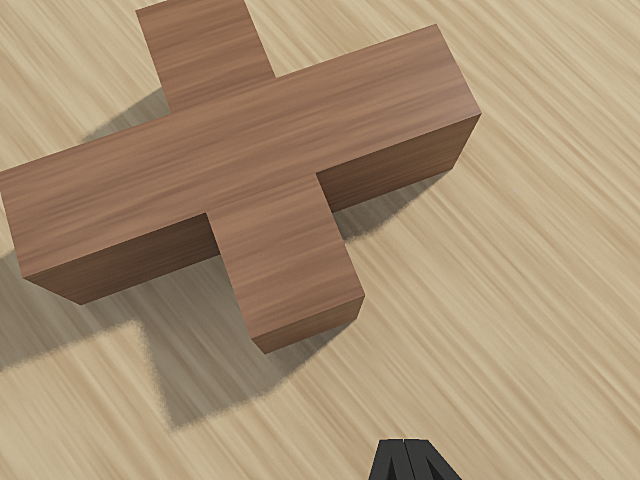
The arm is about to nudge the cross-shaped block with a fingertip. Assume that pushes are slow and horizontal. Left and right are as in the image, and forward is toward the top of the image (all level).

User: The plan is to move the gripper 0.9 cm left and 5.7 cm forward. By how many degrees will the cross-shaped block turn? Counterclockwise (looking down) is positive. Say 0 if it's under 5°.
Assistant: 29

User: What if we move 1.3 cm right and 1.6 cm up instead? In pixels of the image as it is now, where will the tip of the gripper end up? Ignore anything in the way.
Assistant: (502, 457)
